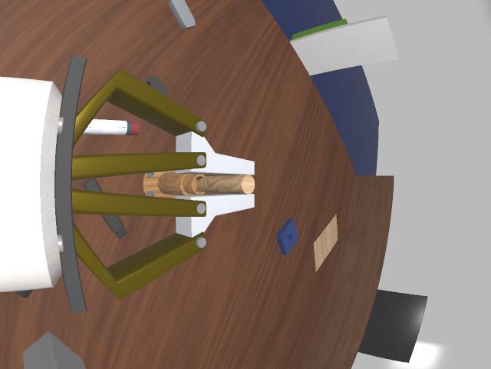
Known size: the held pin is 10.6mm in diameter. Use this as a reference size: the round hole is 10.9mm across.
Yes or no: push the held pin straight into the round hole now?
Yes. It's lined up and straight, so guide it straight in.
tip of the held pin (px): [200, 184]
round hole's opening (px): [200, 184]
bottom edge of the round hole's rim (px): [200, 192]
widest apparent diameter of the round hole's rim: 16 px
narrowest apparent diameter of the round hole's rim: 13 px
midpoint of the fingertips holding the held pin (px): [245, 184]
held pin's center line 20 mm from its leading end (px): [220, 184]
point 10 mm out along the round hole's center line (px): [209, 184]
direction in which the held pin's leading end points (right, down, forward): [-0.74, 0.00, 0.67]
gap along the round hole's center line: 0.2 mm
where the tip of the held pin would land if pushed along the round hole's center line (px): [200, 184]
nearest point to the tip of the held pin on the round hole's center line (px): [200, 184]
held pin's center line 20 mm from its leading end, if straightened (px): [220, 185]
